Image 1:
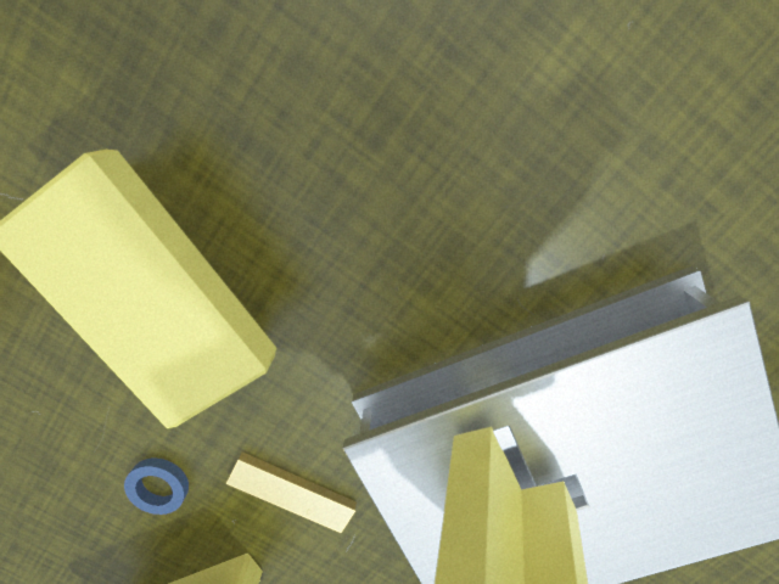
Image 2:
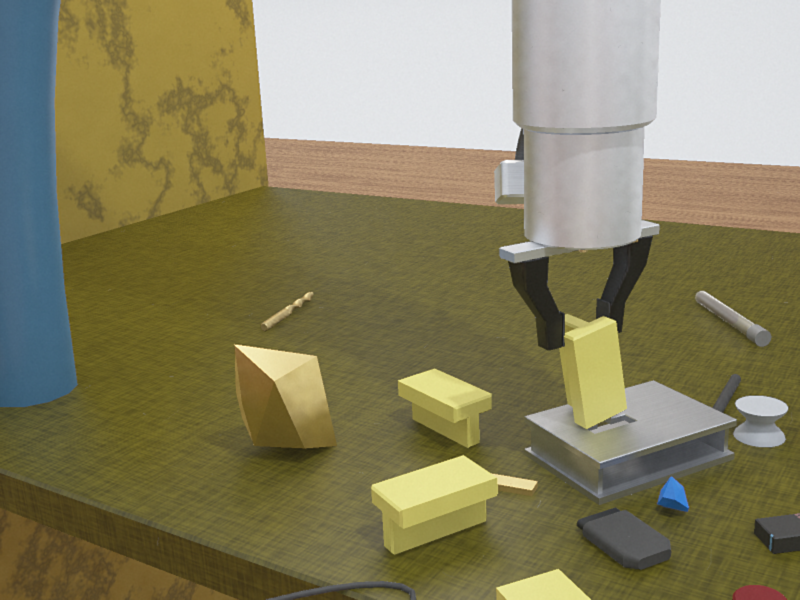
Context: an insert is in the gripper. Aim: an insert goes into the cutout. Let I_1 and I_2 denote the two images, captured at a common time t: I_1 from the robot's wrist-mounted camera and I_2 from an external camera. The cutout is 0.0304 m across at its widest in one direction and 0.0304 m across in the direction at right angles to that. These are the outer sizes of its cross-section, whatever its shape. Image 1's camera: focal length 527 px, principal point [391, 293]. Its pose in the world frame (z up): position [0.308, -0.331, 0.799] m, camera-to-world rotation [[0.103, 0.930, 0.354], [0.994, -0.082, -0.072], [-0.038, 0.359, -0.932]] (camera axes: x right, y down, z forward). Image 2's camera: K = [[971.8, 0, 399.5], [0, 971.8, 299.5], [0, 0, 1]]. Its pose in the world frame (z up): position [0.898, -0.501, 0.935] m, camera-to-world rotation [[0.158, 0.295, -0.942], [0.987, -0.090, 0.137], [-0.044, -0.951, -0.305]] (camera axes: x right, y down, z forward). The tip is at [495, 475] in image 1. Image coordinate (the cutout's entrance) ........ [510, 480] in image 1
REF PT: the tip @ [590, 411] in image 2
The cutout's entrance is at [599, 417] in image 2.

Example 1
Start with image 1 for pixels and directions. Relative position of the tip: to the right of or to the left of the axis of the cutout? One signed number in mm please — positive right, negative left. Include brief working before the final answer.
Tip at [495, 475], cutout at [510, 480]
Gap along the axis ≈ 2.4 mm
Pushed straight in, it lands at [494, 468]
Its miss has a component of 13.4 px left
Scale that way ≈ 4.02 px/mm
Offset = 13.4 / 4.02 = 3.3 mm
Final answer: -3.3

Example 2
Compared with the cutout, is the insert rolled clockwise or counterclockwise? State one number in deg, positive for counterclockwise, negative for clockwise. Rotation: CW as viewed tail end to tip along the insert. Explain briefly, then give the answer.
Across its tip, its midline runs from [444, 486] to [551, 463]
Matched to the cutout, that would run from [443, 486] to [551, 464]
So it's rolled about 1° counterclockwise
Final answer: 1

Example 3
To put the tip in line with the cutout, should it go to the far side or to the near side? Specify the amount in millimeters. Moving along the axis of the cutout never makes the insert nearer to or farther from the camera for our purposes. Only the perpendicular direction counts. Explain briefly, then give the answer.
Image 1: tip at [495, 475], cutout at [510, 480]
Image 2: tip at [590, 411], cutout at [599, 417]
Let g be the gap along the axis, d the offset away from image 1's camera, and s the offset to the right in image 1
s ≈ -3.3 mm
In image 1 it looks -1.8 mm out along the axis: 0.66 g + 0.75 d + 0.01 s = -1.8
In image 2 it looks 3.2 mm out along the axis: 0.91 g - 0.36 d + 0.21 s = 3.2
Solving: g = 2.5 mm, d = -4.5 mm
Final answer: 4.5 mm to the far side
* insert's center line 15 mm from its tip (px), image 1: [494, 524]
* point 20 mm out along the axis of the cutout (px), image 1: [527, 544]
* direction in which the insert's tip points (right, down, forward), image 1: [0.19, -0.41, 0.89]
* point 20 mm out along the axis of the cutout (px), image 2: [599, 385]
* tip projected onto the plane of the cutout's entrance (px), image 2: [590, 415]

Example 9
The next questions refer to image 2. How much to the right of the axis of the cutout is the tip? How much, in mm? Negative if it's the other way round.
-5.1

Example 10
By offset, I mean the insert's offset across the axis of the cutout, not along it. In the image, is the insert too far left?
Yes

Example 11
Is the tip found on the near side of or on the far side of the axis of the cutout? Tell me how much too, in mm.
2.3 mm to the far side

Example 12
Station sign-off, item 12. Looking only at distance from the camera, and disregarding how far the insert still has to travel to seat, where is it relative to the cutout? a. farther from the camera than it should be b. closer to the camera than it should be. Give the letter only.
a

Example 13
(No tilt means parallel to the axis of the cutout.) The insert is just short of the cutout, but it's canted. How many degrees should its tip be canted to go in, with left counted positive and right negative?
+8°

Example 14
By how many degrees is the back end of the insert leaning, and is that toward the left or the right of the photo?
8°, toward the left.
